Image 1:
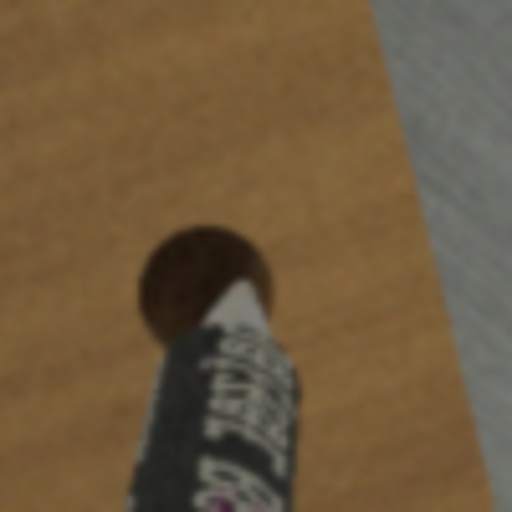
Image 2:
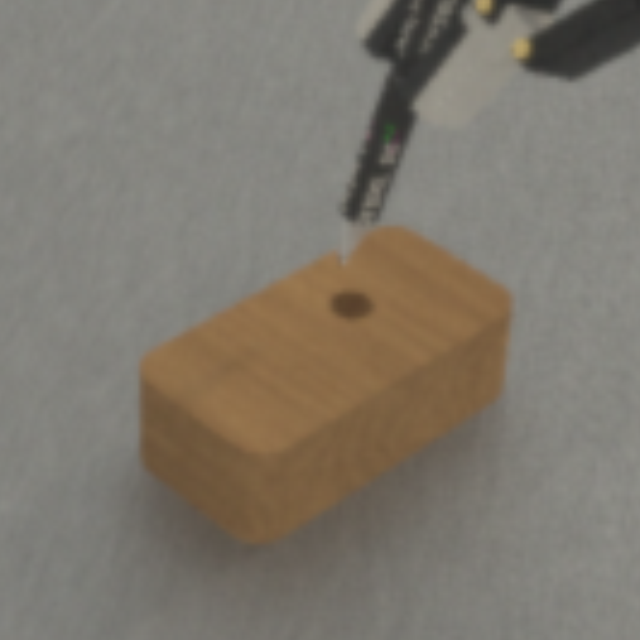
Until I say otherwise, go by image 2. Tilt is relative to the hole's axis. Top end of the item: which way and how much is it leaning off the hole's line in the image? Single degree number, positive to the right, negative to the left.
12°
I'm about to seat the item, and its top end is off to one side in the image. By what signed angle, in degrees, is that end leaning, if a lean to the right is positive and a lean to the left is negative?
12°
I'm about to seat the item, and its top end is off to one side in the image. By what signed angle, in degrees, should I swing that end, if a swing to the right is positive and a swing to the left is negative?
-12°
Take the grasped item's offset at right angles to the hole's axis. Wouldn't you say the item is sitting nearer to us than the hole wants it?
Yes
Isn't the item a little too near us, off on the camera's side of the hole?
Yes
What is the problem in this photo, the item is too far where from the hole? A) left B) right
A
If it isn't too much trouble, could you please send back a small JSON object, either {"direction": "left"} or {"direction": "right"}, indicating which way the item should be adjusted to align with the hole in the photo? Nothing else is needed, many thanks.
{"direction": "right"}
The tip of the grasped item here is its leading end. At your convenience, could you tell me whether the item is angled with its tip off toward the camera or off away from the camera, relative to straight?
Away
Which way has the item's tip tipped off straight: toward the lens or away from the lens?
Away from the lens, by 8°.
